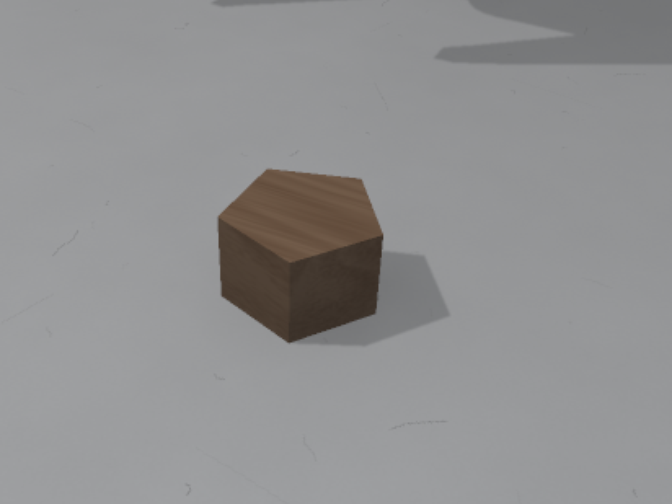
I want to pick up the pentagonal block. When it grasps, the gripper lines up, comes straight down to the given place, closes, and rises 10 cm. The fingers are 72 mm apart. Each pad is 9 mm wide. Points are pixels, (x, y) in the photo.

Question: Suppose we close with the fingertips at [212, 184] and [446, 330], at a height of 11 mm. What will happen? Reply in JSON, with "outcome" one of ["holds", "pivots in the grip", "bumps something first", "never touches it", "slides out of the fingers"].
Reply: {"outcome": "holds"}
